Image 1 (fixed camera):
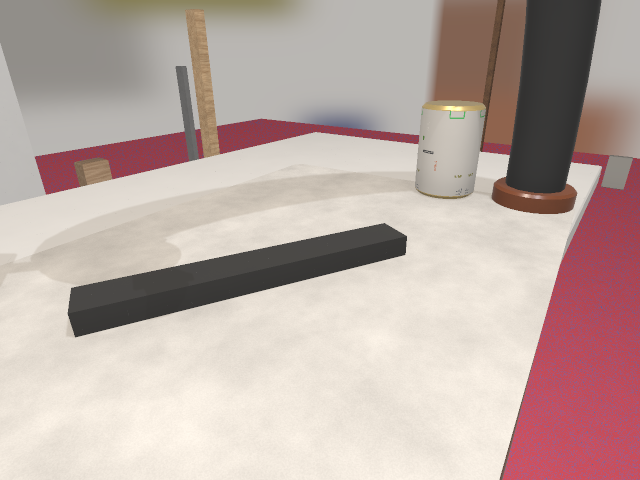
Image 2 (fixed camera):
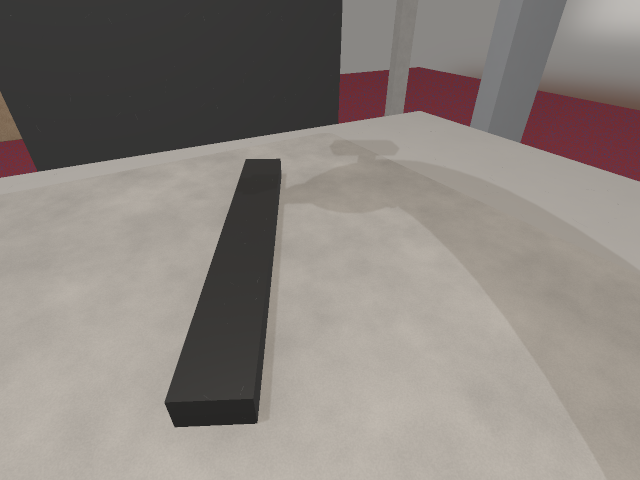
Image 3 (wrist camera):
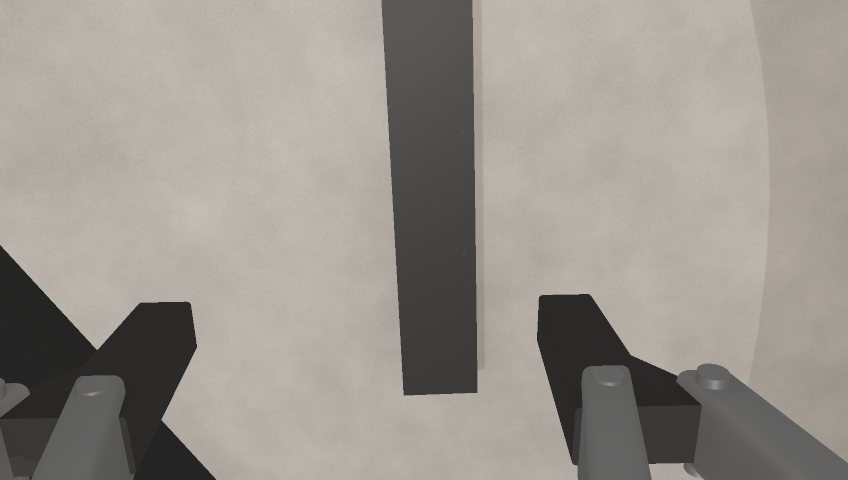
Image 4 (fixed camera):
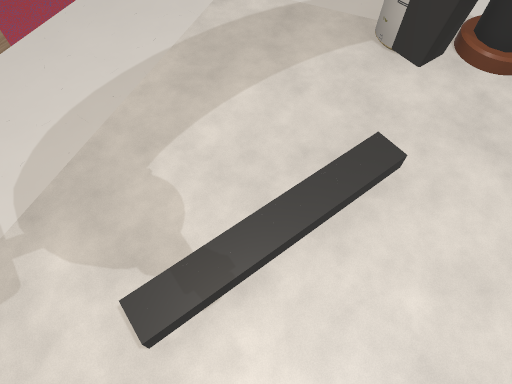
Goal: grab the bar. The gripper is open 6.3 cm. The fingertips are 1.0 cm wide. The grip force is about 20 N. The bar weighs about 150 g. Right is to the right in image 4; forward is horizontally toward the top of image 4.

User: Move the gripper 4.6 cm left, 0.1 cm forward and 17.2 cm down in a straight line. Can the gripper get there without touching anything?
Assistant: Yes.
